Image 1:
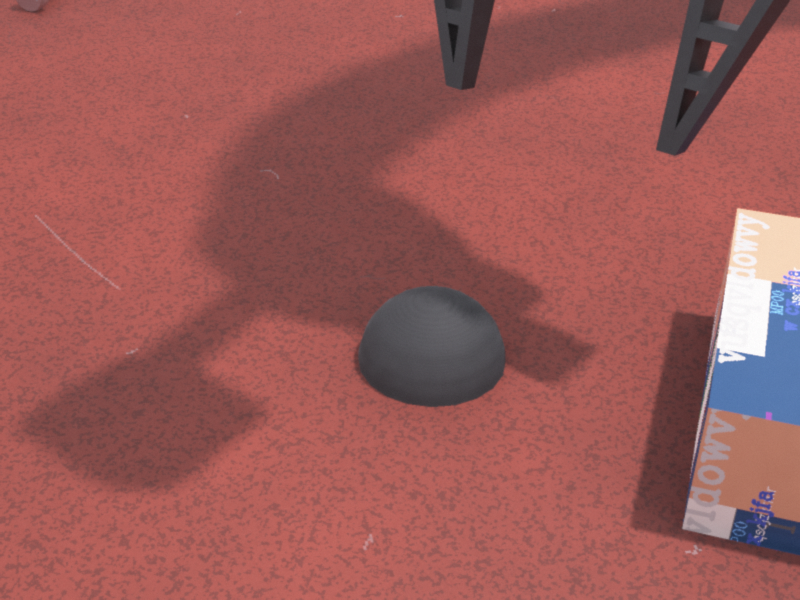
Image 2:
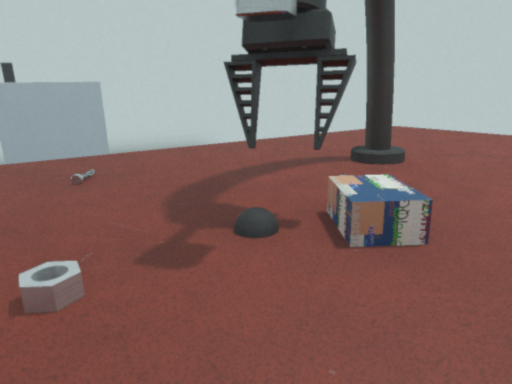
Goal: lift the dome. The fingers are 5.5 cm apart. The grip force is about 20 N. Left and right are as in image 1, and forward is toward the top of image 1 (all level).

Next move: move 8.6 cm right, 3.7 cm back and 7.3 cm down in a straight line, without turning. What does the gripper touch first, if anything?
The box
